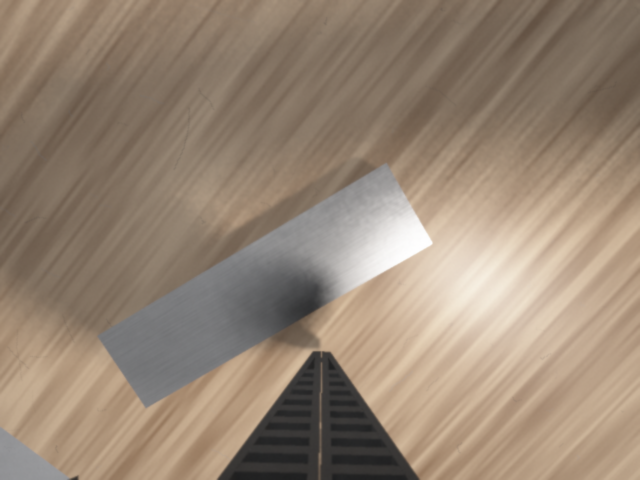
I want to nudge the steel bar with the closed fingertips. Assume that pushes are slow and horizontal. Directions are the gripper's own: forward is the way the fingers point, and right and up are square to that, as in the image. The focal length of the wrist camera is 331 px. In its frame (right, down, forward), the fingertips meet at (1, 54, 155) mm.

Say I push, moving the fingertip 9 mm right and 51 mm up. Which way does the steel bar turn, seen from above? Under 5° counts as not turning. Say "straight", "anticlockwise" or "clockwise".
anticlockwise

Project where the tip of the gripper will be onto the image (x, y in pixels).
(343, 247)

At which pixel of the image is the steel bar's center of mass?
(265, 285)
